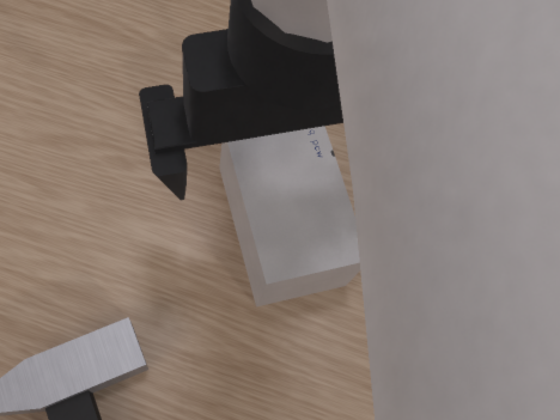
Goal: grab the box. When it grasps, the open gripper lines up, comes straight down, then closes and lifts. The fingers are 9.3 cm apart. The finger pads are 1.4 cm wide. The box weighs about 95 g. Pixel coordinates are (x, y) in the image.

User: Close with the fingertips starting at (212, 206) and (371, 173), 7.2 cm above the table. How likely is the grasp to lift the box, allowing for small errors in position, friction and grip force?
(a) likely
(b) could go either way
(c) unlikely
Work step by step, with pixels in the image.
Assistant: Way in: clear.
Between the pads: nothing. They close 0.5 cm short of it.
Answer: c
